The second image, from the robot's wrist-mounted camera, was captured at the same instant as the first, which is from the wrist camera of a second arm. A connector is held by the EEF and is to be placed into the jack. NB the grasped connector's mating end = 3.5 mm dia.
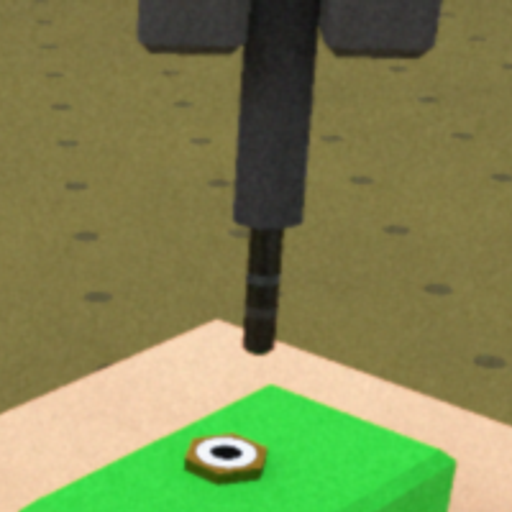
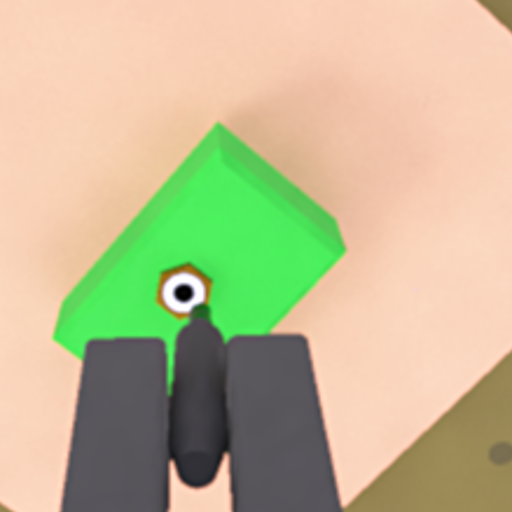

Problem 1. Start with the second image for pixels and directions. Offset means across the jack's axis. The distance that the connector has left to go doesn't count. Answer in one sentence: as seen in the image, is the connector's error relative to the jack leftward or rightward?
Its error is rightward.
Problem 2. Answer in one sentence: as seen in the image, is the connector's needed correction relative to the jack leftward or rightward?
Its needed correction is leftward.
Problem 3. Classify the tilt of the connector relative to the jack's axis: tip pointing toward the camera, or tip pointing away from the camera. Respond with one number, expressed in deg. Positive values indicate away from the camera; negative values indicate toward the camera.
5
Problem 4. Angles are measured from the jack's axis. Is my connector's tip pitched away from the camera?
Yes.
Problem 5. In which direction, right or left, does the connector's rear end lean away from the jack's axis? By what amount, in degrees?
Left, 1 deg
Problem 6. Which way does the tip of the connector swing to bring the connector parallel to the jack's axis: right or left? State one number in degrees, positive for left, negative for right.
1
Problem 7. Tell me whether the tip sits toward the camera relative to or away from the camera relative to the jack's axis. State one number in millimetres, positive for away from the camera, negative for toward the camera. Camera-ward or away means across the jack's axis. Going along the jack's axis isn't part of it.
-1.7
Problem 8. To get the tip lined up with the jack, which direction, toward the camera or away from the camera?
Away
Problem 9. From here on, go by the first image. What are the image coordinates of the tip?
(258, 351)
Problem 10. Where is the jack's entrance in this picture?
(226, 452)
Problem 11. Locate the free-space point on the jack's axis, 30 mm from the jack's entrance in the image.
(247, 183)
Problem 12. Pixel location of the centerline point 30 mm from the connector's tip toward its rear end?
(279, 53)
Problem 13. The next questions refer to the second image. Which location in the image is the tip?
(200, 311)
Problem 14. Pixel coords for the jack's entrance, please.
(183, 293)
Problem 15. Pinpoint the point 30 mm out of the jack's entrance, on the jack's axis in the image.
(182, 378)
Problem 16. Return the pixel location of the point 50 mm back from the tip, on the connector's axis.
(197, 459)
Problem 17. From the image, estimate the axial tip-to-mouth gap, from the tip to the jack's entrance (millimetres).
11.4 mm
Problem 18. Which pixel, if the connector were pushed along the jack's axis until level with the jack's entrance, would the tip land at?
(200, 283)
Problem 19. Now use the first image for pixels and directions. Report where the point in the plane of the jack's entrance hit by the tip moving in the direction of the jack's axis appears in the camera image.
(249, 446)
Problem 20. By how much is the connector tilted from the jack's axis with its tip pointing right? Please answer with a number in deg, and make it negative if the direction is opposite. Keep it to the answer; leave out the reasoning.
1
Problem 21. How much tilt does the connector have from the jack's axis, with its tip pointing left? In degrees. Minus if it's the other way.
-1
